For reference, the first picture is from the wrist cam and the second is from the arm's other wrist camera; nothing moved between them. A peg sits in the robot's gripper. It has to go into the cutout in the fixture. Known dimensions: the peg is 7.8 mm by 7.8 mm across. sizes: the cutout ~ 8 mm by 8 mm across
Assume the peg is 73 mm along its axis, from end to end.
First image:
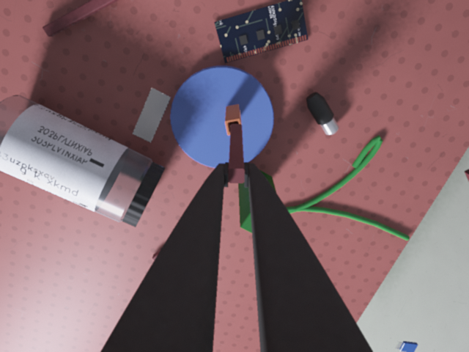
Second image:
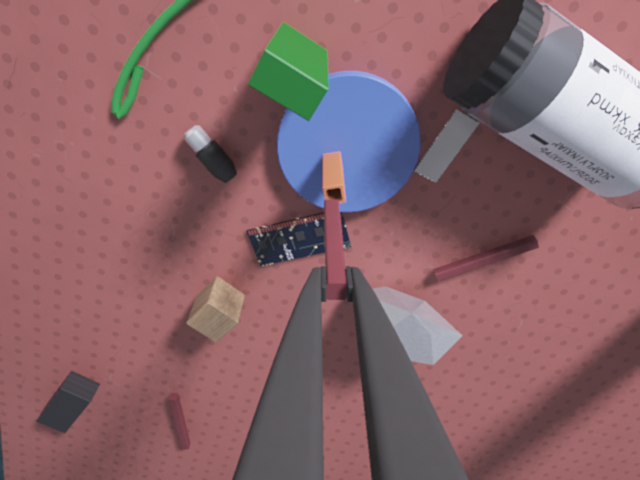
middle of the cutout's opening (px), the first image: [233, 126]
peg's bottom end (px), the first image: [236, 129]
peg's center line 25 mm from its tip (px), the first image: [236, 142]
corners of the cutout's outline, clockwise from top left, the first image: [227, 122], [238, 120], [240, 131], [229, 133]
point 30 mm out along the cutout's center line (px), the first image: [234, 139]
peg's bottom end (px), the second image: [331, 206]
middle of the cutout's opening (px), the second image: [334, 195]
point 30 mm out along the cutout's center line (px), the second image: [335, 223]
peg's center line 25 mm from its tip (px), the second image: [332, 229]
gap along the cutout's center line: 10.6 mm
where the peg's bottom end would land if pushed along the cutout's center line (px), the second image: [331, 197]
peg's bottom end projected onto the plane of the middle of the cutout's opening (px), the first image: [236, 125]
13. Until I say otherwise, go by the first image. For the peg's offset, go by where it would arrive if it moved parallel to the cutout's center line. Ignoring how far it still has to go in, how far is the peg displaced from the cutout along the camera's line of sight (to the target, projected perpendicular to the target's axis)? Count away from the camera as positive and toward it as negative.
-1.0 mm
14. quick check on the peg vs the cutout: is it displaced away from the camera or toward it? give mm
toward the camera, 1.0 mm
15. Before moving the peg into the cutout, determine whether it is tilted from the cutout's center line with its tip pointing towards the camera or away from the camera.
towards
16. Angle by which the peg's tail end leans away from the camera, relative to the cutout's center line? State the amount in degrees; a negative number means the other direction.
1.7
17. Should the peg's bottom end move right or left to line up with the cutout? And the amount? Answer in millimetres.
1.7 mm left
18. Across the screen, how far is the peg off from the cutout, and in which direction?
1.7 mm to the right
